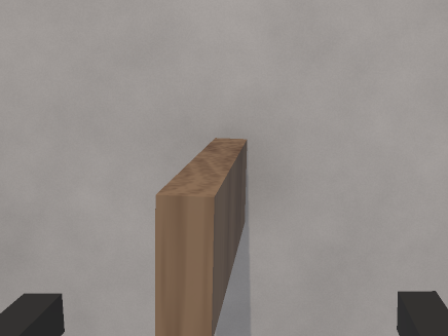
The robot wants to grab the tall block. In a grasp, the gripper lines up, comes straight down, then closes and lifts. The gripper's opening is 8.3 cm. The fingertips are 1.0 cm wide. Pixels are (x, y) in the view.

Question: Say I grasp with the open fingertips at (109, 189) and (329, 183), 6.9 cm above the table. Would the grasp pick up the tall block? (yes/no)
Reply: yes
